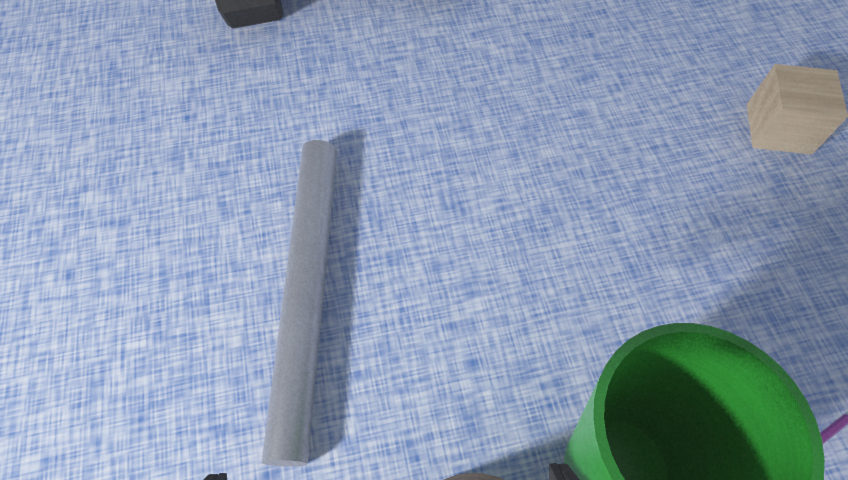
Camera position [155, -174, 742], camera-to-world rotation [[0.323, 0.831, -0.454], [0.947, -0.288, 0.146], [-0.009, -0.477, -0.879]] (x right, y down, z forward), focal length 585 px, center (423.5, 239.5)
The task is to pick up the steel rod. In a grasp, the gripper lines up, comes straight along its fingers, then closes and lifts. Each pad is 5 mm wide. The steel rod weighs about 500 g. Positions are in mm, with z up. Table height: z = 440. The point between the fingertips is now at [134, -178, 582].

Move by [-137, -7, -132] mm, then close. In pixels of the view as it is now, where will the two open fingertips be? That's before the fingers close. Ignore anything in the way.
[246, 262] and [393, 258]

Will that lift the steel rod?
Yes.
